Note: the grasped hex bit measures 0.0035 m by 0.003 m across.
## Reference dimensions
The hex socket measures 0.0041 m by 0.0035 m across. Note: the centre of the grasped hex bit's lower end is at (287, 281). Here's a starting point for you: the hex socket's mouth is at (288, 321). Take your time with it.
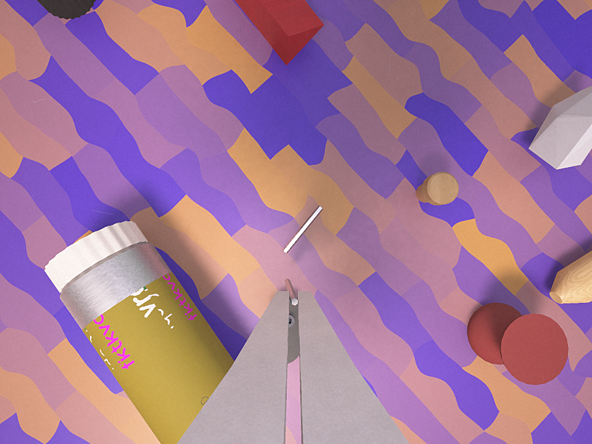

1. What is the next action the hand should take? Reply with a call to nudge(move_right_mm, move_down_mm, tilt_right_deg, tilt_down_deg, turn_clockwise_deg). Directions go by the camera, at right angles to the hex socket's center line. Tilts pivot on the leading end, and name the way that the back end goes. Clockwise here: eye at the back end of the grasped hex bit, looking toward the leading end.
nudge(1.0, 22.4, -4, -8, 5)

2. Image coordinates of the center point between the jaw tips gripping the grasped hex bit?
(293, 295)

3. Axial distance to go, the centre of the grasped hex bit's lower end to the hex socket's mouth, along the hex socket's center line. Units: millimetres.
Hard to tell from nearly end-on: probably 0 to 15 mm. A look from the side would settle it.

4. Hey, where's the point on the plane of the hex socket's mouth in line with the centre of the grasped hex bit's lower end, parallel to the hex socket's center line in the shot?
(286, 279)

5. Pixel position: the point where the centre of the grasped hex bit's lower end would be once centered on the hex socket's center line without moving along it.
(288, 325)

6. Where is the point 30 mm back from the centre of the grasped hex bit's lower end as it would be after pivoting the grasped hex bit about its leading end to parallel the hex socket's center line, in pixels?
(289, 290)
